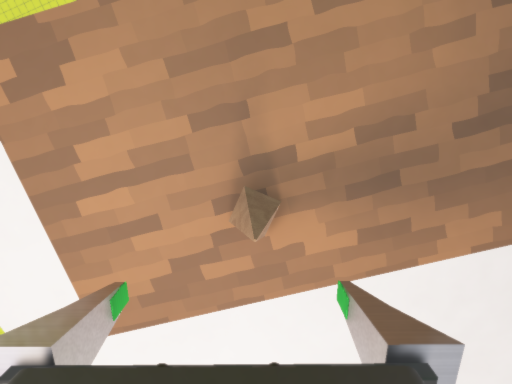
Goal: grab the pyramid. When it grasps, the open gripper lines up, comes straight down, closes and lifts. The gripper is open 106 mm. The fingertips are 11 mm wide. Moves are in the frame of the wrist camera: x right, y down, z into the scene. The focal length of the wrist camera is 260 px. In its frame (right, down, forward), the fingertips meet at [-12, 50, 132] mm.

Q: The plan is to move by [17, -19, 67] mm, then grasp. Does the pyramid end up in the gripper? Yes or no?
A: Yes

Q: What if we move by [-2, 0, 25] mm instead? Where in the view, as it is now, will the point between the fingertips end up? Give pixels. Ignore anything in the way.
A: [233, 274]

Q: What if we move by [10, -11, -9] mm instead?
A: [252, 273]
